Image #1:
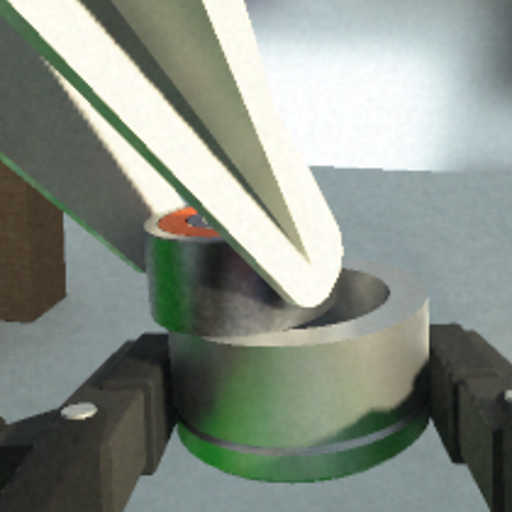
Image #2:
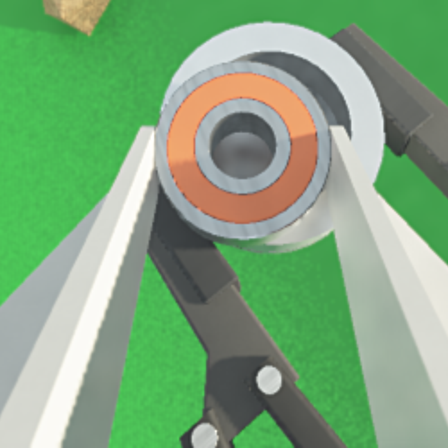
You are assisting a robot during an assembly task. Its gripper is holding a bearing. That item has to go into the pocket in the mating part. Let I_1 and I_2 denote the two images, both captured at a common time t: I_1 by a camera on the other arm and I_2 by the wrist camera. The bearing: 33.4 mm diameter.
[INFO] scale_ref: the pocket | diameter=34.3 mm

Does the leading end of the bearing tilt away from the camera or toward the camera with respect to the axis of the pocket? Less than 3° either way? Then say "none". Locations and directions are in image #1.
none
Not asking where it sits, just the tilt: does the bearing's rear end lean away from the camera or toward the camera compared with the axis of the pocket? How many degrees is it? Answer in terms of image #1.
0°
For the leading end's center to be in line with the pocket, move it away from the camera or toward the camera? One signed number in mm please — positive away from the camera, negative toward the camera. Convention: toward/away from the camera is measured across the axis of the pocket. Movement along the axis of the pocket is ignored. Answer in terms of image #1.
2
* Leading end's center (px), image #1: [244, 301]
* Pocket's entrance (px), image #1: [297, 294]
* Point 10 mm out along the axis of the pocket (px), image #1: [293, 242]
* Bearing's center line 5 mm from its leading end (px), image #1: [242, 274]
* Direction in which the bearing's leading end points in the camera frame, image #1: [0.06, 0.98, 0.17]
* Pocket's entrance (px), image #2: [271, 125]
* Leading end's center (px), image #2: [242, 162]
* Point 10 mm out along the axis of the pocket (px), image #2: [273, 113]
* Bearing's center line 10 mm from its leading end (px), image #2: [242, 151]
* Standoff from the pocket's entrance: 0 mm
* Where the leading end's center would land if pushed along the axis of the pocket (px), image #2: [242, 162]
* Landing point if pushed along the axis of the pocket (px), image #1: [244, 302]
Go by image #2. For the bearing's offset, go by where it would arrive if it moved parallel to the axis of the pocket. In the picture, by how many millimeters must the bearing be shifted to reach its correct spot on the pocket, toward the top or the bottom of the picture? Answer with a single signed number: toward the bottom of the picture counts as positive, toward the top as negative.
-8 mm
